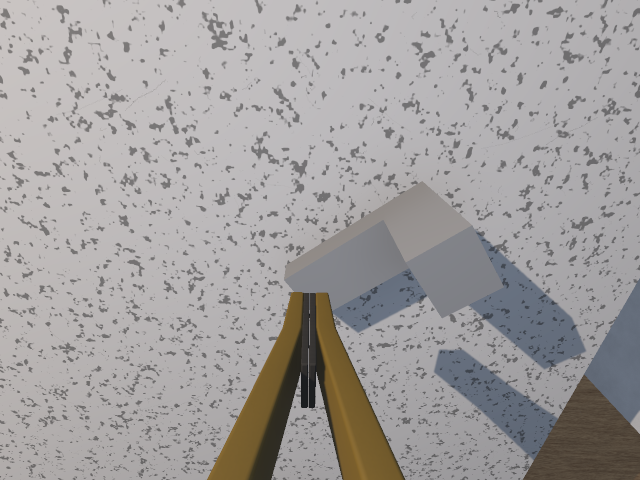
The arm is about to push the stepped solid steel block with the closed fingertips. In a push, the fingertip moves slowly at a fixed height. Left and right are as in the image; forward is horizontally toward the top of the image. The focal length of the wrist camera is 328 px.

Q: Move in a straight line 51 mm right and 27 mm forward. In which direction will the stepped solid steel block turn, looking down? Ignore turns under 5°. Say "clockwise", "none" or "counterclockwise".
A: clockwise

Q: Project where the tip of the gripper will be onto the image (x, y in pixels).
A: [428, 260]

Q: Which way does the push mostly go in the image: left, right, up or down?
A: right

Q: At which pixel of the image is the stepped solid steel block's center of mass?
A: [394, 251]

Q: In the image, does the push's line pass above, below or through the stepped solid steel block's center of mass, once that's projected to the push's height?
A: Above it

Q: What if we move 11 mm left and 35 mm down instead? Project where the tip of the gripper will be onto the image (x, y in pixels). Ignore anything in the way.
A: [290, 272]

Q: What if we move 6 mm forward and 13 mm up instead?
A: [309, 319]

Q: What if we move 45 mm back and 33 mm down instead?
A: [311, 337]

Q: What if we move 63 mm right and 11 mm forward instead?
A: [450, 289]
